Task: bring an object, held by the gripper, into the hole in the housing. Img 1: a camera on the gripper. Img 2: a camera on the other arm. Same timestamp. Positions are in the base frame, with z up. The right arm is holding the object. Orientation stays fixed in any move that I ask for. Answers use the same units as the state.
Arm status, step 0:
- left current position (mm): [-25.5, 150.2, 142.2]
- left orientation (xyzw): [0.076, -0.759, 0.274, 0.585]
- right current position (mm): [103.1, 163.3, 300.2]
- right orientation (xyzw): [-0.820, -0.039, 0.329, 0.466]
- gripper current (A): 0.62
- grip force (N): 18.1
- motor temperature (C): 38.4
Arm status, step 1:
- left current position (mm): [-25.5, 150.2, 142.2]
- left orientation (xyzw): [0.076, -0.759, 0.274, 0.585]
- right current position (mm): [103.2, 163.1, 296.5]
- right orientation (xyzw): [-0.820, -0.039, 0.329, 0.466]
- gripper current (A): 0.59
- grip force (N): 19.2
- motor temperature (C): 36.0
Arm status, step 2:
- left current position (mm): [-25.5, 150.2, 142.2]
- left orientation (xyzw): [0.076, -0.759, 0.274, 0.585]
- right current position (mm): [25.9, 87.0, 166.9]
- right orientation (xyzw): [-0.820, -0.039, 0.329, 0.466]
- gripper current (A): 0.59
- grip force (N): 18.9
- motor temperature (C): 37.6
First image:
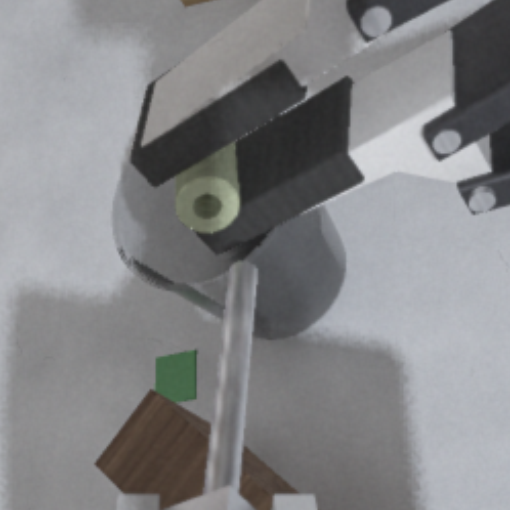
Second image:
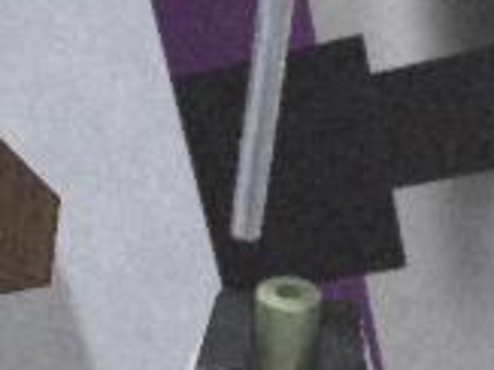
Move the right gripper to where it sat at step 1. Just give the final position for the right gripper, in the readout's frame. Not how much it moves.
[103.2, 163.1, 296.5]

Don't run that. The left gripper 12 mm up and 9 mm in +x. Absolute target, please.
[-16.5, 150.2, 154.2]
